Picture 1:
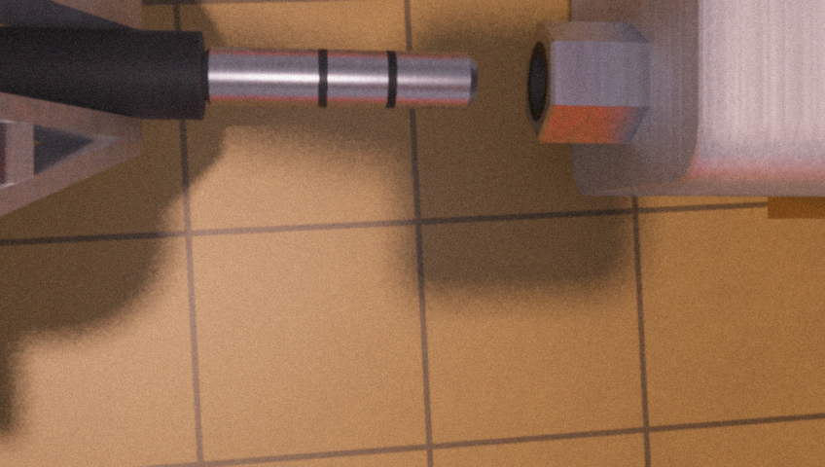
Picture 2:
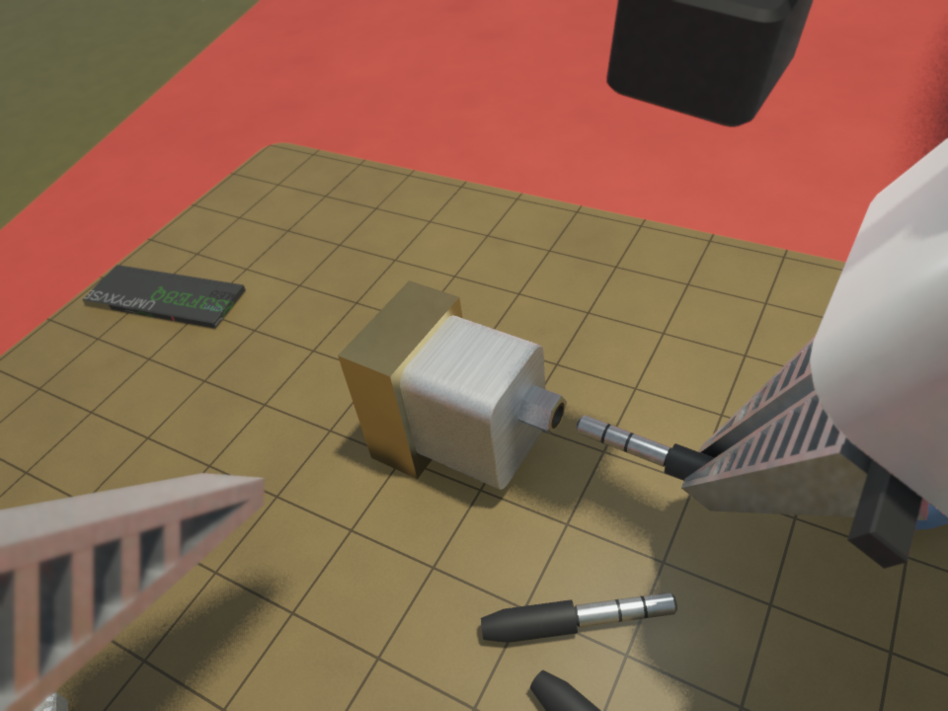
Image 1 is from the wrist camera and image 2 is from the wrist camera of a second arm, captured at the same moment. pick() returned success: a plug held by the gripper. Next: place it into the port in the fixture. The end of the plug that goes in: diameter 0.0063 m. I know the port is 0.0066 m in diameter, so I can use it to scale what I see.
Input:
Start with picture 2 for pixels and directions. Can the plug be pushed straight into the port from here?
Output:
Yes. It's lined up and straight, so push it straight in.
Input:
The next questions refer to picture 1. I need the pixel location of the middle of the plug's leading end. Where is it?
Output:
[474, 81]
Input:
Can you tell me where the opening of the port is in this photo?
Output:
[537, 81]
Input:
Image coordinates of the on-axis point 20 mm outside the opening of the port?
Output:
[361, 78]
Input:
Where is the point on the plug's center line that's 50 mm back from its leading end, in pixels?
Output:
[10, 72]
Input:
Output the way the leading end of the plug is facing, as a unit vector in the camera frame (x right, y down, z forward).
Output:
[0.99, 0.00, 0.12]
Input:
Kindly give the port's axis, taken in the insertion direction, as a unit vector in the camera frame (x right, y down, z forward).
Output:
[0.99, 0.00, 0.12]
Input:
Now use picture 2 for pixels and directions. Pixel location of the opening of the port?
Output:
[558, 415]
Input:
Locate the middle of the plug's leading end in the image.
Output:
[579, 423]
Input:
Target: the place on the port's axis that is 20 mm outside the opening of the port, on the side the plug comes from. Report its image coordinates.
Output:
[616, 437]
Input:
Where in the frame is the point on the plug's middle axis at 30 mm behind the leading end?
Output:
[670, 458]
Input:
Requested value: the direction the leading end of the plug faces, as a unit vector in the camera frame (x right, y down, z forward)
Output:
[-0.85, -0.31, 0.42]
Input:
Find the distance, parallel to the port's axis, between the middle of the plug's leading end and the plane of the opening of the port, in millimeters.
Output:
7.3 mm
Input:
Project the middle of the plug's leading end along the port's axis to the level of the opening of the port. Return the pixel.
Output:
[558, 415]
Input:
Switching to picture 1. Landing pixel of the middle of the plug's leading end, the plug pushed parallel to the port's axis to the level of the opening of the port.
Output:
[537, 82]
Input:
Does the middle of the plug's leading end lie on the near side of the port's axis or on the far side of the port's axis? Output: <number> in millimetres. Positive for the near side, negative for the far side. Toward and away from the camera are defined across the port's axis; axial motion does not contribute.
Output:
0.0
